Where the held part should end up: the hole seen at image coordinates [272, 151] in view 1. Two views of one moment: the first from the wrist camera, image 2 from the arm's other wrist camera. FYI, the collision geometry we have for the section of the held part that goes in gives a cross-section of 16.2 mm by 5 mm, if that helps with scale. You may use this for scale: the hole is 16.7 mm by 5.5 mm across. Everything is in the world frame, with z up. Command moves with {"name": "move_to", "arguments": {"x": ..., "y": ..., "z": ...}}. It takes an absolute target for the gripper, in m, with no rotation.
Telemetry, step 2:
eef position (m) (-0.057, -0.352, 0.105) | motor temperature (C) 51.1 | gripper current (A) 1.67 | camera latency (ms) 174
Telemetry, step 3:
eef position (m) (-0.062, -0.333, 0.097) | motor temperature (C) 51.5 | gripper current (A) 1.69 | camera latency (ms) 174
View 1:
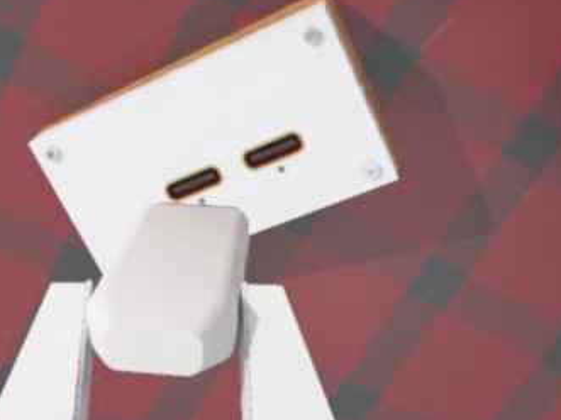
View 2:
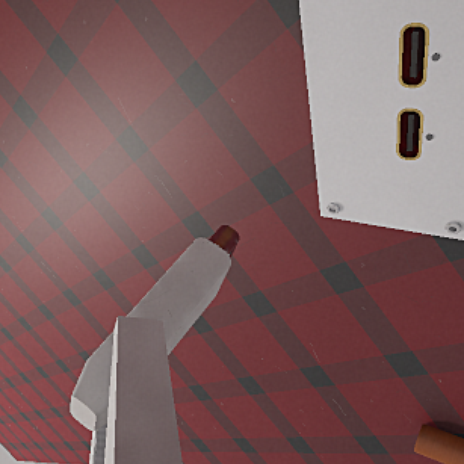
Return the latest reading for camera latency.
174 ms
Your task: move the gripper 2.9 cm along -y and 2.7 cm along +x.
{"name": "move_to", "arguments": {"x": -0.035, "y": -0.362, "z": 0.097}}
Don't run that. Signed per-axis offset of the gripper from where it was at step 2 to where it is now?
(-0.005, 0.019, -0.008)
